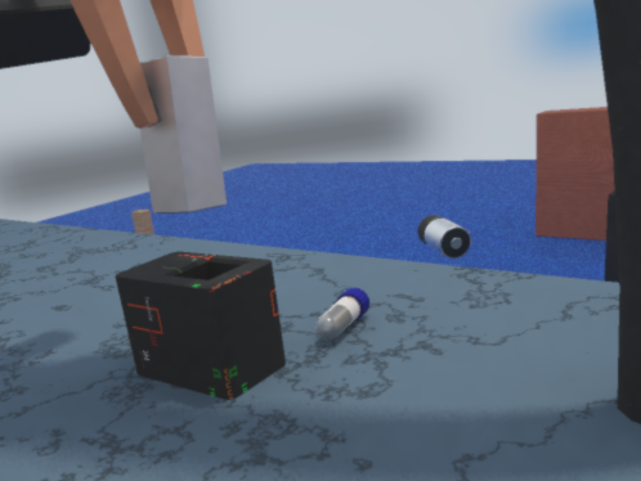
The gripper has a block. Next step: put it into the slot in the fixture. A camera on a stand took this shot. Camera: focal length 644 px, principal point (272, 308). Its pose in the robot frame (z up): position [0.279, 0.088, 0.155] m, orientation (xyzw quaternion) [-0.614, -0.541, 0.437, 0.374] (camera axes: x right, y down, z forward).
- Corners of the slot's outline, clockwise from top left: (169, 274), (207, 258), (245, 262), (208, 278)
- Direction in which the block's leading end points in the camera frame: [0.11, 0.96, 0.25]
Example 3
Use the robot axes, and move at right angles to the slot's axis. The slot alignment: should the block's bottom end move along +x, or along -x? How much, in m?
Can't tell exactly from this view: somewhere between 0.009 m -x and 0.002 m +x. A closer look or another angle would help.
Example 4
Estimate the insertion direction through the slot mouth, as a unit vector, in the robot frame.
[0.00, 0.00, -1.00]
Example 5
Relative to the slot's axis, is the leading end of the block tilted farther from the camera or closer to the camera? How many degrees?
Closer, 5°
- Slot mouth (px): (207, 268)
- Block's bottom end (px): (190, 209)
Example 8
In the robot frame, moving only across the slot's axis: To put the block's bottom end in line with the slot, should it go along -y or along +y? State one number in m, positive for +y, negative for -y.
0.003
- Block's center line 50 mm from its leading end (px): (176, 109)
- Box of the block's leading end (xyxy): [155, 205, 224, 213]
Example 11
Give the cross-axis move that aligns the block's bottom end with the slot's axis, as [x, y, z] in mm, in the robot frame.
[-4.5, 3.2, 0.0]
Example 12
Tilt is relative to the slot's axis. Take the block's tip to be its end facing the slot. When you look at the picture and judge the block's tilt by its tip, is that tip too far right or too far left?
The tip is too far left.
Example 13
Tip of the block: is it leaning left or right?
Left.
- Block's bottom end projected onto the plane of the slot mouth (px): (201, 271)
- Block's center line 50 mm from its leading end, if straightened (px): (172, 110)
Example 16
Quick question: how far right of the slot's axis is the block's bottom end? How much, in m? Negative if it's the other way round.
-0.004
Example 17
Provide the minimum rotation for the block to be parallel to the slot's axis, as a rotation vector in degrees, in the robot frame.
[1, 5, 0]
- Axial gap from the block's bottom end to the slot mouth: 0.034 m
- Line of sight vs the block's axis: 85°
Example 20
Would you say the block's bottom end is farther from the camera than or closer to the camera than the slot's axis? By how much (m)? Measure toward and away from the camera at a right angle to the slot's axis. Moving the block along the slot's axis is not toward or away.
Unclear from this view: probably between 0.014 m closer and 0.002 m closer. A closer look or another angle would help.
